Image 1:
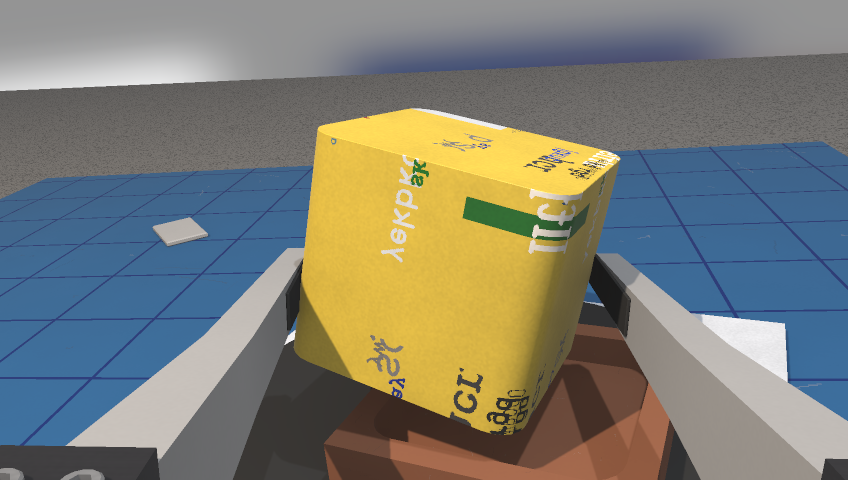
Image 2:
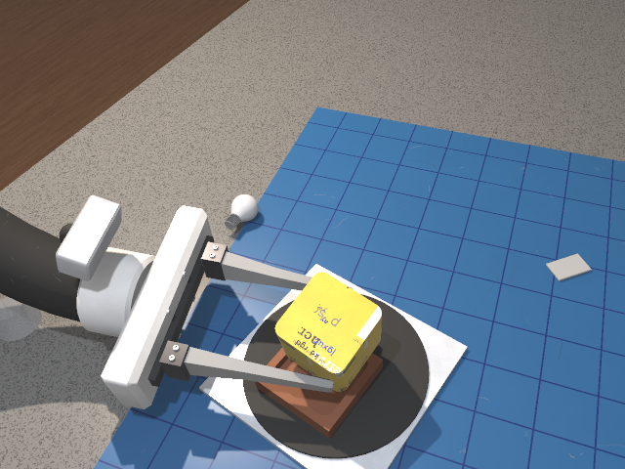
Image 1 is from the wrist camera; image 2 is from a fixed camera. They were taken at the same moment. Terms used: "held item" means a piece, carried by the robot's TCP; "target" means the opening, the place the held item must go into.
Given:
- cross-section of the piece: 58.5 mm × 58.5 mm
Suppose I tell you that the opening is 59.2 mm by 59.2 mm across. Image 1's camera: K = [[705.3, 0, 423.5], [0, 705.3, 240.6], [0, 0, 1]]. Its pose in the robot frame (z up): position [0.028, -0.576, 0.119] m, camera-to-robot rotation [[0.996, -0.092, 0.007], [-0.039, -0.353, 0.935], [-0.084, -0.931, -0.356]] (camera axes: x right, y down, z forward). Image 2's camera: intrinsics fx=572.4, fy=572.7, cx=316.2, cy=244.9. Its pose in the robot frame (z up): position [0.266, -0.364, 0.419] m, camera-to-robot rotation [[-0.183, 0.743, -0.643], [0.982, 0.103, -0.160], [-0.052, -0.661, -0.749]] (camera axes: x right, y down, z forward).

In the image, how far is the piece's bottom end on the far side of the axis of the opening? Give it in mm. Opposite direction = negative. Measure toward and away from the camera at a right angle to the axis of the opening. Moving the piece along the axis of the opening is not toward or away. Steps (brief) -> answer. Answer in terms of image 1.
Image 1: bottom at (441, 345), opening at (520, 385)
Image 2: bottom at (332, 343), opening at (319, 369)
Let g be the gap along the axis, d the offset away from image 1's camera, and s the offset to the right in image 1
s ≈ -19.5 mm
In image 1 it looks 10.5 mm out along the axis: 0.84 g + 0.54 d + 0.03 s = 10.5
In image 2 it looks 12.9 mm across the axis (right is positive): 0.94 d - 0.34 s = 12.9
Solving: g = 8.9 mm, d = 6.7 mm
Answer: 6.7
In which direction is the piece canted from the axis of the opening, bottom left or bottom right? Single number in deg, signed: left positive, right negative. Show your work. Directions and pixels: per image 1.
Bottom at (441, 345)
50 mm back along its center line: (477, 157)
If it were straight, that would be at (425, 156)
The difference has a component of 51.3 px right
At about 4.28 px/mm, that's 51.3 / 4.28 = 12.0 mm
Its top leans asin(12.0 / 50) = 14° that way, so its bottom points left
Answer: 14
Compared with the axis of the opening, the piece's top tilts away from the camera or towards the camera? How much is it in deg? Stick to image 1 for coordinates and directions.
2 deg away
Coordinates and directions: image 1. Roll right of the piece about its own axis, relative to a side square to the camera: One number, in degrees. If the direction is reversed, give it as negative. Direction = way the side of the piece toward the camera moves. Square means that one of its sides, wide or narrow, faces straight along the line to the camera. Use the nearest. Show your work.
Across its bottom, its midline runs from (344, 309) to (550, 384)
Square to the camera, that would run from (331, 323) to (553, 367)
So it's rolled about 18° left
Answer: -18
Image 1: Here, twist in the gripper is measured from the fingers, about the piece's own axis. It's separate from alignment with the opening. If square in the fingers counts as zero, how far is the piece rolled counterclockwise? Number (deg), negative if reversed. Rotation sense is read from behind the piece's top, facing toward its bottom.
-24
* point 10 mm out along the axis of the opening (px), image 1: (519, 350)
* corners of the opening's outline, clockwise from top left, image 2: (311, 324), (371, 361), (327, 419), (265, 377)
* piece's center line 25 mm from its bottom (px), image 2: (330, 333)
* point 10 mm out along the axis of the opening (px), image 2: (318, 362)
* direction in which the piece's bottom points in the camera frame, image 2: [0.09, 0.46, 0.88]
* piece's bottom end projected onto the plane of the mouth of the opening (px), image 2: (333, 349)
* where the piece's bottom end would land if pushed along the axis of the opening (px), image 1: (444, 375)
